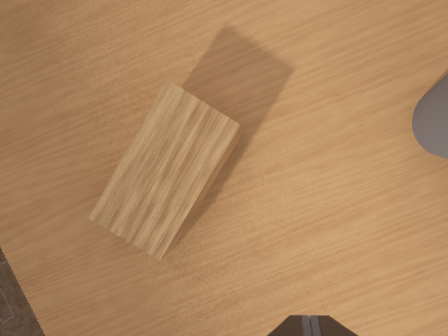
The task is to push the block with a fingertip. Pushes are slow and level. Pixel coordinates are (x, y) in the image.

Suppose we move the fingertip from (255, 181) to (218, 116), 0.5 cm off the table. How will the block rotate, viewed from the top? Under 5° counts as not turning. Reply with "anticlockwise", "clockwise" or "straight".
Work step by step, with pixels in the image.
In the image, it goes mostly up.
The center of mass is at (170, 171).
The push's line passes right of the center of mass.
Pushing up, right of the center of mass, turns it counterclockwise.
Answer: anticlockwise
